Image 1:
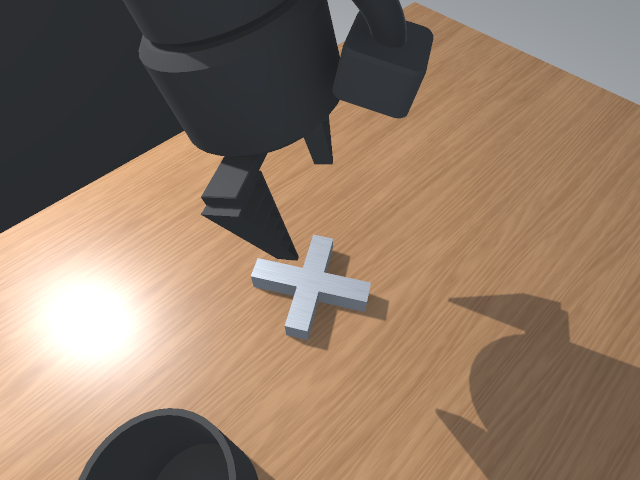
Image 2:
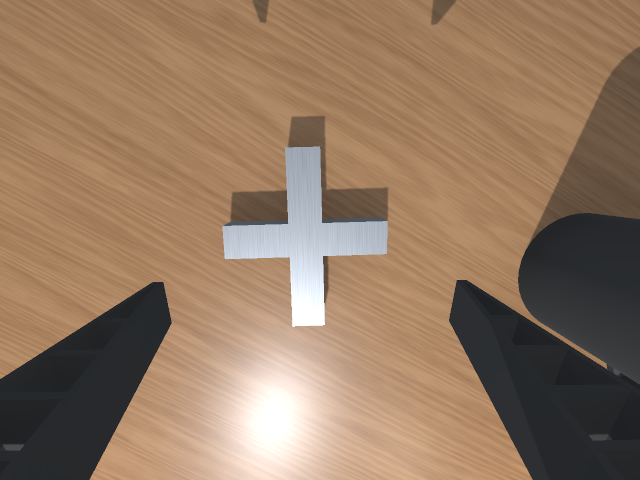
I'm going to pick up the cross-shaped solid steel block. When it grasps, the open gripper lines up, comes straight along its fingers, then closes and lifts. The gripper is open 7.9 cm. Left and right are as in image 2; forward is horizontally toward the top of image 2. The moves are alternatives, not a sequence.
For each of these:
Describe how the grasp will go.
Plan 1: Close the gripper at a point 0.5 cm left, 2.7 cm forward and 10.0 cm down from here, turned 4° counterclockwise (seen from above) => The fingers miss it, and close on air.
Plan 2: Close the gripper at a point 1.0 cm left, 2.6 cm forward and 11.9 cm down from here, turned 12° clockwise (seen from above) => A finger hits the cross-shaped solid steel block on the way in.
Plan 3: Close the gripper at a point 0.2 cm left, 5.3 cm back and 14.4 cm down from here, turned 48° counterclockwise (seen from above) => A finger hits the table on the way in.
